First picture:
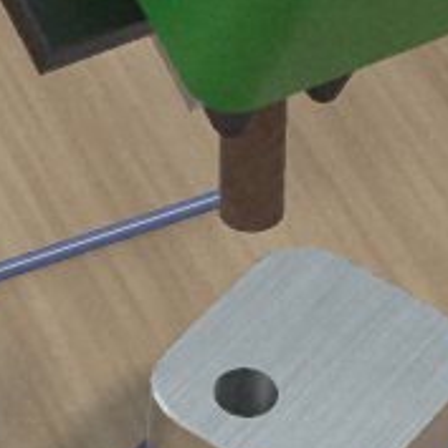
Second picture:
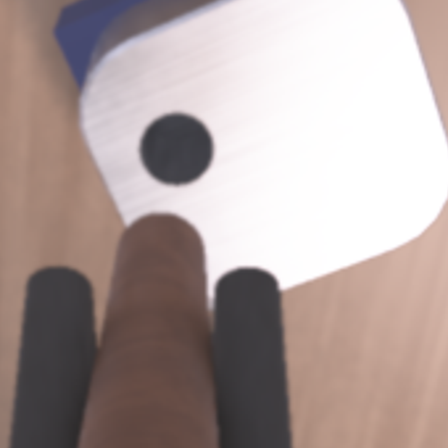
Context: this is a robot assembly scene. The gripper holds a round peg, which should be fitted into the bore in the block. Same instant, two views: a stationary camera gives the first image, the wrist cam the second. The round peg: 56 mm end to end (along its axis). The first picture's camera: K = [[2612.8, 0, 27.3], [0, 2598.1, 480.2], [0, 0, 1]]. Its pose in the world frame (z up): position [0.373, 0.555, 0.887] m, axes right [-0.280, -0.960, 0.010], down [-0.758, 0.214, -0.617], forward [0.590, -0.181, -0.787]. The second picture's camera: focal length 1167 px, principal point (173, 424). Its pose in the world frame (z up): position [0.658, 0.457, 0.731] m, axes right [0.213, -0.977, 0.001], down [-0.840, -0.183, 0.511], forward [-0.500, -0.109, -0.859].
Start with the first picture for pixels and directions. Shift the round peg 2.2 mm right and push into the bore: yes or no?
No. Swing the round peg's back end 4.1° right and 4.7° to the near side, pivoting on its tip. Then make that move, and slide it straight in.
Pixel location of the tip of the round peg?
(251, 211)
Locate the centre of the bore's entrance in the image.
(245, 392)
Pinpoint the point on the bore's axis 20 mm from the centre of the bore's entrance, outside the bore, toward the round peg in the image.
(256, 306)
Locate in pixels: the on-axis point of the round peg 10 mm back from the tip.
(252, 157)
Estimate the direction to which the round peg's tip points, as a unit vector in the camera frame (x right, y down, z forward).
[0.05, 0.69, 0.73]
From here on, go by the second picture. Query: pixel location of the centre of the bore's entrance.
(176, 149)
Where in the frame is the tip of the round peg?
(161, 256)
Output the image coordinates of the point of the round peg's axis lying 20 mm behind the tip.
(157, 321)
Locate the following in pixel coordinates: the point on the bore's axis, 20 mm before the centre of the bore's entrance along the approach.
(177, 202)
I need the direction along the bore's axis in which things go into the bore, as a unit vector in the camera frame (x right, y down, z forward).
[0.00, -0.51, 0.86]
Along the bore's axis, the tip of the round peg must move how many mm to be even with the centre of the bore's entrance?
39.7 mm
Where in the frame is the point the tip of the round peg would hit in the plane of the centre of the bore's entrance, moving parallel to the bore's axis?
(163, 139)
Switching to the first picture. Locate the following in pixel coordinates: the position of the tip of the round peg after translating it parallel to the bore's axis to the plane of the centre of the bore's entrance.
(231, 390)
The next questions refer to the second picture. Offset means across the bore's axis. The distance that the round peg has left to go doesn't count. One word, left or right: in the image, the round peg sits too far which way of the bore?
left
